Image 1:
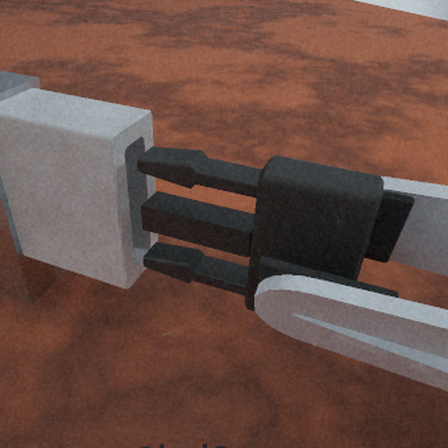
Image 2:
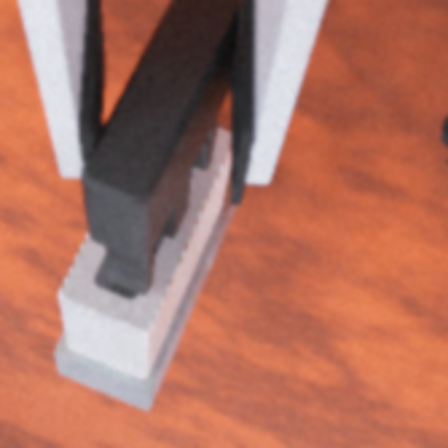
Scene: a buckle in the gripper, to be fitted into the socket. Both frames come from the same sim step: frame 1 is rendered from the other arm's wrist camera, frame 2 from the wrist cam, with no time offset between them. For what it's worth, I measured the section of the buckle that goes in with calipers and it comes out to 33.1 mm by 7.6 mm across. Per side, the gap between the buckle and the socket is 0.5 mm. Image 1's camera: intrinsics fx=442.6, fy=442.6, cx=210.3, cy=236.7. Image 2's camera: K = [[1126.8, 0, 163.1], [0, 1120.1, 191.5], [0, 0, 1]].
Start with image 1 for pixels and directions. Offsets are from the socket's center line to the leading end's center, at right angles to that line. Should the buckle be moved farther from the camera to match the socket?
Yes
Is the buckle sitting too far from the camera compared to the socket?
No
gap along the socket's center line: 4.2 mm
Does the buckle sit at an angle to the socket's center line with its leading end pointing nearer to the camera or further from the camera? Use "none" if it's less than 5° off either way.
none
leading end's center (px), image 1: (148,209)
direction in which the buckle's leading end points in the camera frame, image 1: [-0.93, -0.24, 0.28]
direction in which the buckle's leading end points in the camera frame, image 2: [-0.01, 0.40, 0.92]
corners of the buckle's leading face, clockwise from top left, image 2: (176,142), (213,157), (146,297), (106,279)
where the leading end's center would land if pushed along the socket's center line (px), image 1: (132,205)
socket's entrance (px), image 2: (150,212)
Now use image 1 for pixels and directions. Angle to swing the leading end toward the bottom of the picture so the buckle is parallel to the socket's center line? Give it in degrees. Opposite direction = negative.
-1
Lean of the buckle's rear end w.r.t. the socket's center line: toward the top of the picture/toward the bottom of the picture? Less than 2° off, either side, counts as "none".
none
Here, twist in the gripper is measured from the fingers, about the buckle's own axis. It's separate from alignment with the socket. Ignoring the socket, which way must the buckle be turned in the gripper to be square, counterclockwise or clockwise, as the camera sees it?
It must be turned counterclockwise in the gripper.
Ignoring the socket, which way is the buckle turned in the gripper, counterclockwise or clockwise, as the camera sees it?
It's turned clockwise in the gripper.
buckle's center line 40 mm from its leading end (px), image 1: (315,251)
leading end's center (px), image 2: (161,217)
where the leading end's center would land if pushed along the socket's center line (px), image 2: (161,225)
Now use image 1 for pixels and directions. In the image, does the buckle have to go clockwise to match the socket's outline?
No.
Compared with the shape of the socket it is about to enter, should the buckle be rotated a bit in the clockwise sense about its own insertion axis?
No
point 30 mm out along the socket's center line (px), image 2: (153,142)
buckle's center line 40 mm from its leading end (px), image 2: (164,115)
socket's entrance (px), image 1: (139,205)
